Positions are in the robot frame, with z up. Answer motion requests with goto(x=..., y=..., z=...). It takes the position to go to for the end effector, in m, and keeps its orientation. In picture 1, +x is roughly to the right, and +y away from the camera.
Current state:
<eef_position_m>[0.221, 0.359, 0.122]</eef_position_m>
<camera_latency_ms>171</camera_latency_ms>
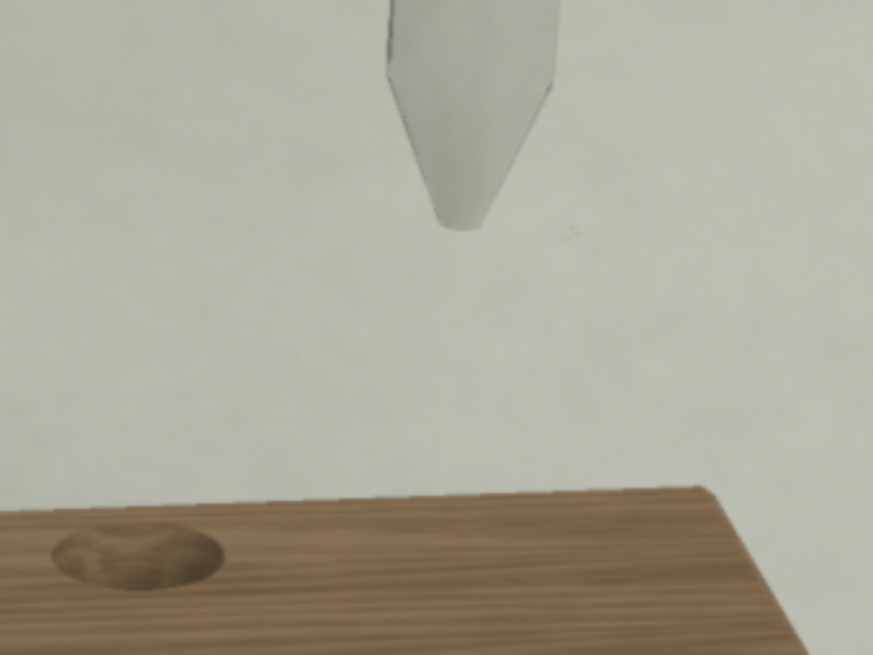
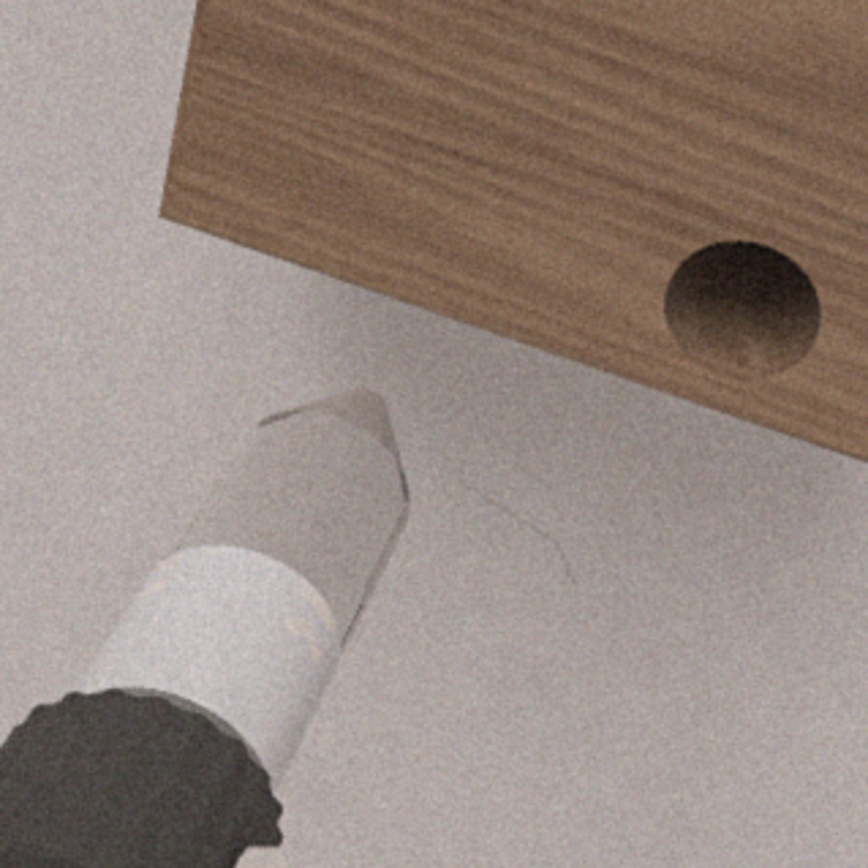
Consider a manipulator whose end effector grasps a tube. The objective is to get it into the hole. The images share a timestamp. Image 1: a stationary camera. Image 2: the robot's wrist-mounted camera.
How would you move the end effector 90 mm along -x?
goto(x=0.131, y=0.359, z=0.122)
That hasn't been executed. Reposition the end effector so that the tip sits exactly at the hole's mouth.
goto(x=0.191, y=0.353, z=0.093)
